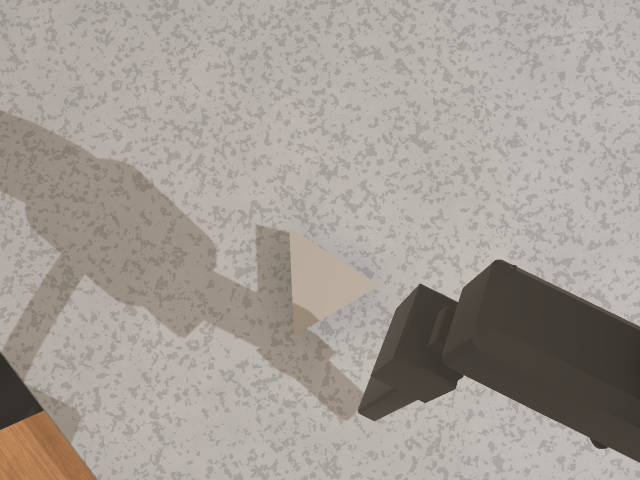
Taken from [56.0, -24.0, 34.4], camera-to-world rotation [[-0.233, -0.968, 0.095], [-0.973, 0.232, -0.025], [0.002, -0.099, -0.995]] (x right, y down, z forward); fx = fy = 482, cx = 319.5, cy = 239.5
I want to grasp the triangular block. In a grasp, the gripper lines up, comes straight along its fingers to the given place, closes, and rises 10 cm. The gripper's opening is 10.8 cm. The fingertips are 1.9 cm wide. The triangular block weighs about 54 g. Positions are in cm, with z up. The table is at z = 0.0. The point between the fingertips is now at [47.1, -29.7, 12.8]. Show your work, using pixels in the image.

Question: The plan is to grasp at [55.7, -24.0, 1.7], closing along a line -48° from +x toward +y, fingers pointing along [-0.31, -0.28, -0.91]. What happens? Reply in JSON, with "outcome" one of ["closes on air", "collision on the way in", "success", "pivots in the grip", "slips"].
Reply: Open fingertips: [274, 359] and [364, 226]
Their height above the table: 1.7 cm
Way in: clear.
The fingers overlap it by 2.0 cm from their tips.
Width at the pads: 5.6 cm
Once gripped, the pads press on it head-on.
Weight: about 54 g
Center of mass: [320, 282]
The pads can hold that.
Answer: {"outcome": "success"}
